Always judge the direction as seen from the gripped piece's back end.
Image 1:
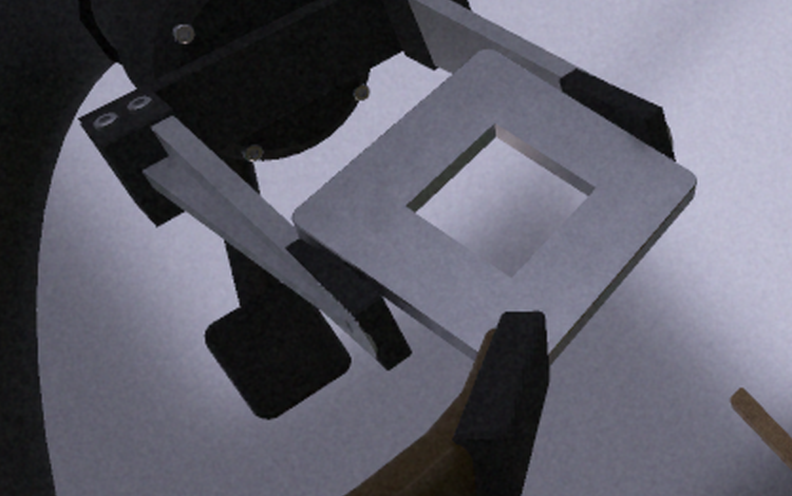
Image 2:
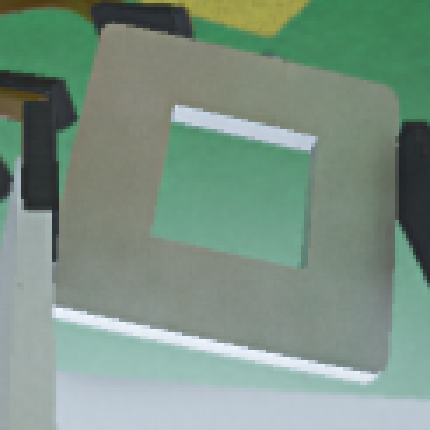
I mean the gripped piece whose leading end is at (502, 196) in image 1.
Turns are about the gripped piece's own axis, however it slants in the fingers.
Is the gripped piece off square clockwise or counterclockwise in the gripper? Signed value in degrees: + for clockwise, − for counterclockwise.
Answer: 12

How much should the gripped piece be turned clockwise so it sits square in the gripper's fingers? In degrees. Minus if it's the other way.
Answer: -12
